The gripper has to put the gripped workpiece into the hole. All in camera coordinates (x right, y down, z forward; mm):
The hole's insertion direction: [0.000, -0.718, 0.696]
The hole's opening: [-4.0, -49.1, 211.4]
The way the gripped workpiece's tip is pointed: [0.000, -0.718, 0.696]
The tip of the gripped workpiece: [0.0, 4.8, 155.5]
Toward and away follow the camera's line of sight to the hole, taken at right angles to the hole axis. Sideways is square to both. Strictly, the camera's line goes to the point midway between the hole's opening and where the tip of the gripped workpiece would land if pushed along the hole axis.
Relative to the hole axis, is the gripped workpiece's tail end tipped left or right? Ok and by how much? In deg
0 degrees

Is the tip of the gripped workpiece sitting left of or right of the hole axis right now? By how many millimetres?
4 mm right

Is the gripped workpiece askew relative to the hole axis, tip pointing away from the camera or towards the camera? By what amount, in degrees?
0 degrees

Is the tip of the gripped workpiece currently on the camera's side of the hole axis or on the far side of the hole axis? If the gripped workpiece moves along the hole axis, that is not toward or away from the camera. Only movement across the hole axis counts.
camera's side
